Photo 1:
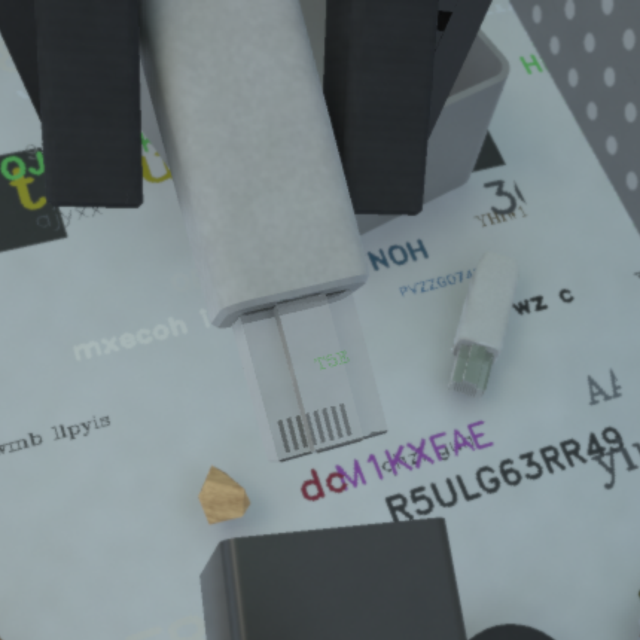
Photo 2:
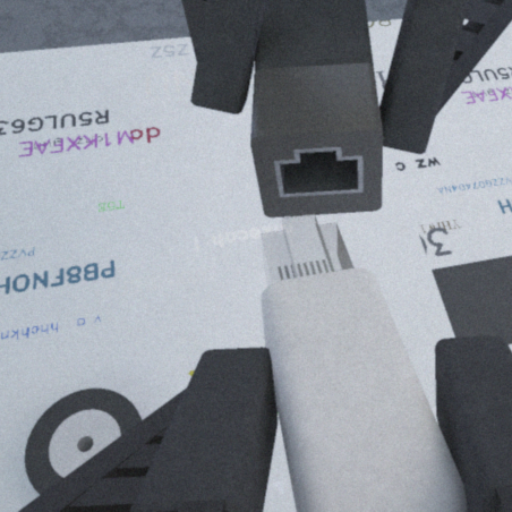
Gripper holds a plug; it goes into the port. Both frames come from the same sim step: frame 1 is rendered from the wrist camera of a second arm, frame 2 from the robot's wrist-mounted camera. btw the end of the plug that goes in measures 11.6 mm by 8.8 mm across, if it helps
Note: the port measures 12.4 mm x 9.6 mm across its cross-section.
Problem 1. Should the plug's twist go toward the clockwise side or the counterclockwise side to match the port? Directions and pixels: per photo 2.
counterclockwise

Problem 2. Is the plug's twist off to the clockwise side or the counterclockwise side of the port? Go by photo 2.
clockwise

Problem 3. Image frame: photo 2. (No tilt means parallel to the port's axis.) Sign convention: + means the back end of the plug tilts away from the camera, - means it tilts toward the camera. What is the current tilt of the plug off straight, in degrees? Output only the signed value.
-17

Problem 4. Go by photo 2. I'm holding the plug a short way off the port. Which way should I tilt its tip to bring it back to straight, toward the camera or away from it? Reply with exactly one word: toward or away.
toward

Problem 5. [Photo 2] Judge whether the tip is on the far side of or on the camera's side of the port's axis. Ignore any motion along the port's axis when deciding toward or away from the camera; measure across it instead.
far side

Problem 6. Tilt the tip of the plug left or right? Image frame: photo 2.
Right

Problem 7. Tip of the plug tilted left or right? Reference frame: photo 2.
Left
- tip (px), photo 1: [327, 448]
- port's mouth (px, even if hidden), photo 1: [314, 549]
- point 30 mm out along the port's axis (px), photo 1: [274, 267]
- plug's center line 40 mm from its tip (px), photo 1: [226, 64]
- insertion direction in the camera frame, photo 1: [0.15, 0.95, -0.27]
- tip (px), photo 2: [299, 244]
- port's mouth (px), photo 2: [320, 176]
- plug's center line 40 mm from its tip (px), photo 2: [367, 471]
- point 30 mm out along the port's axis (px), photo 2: [326, 347]
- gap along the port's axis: 10.9 mm
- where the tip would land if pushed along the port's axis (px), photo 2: [299, 190]
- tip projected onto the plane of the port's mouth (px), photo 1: [343, 551]
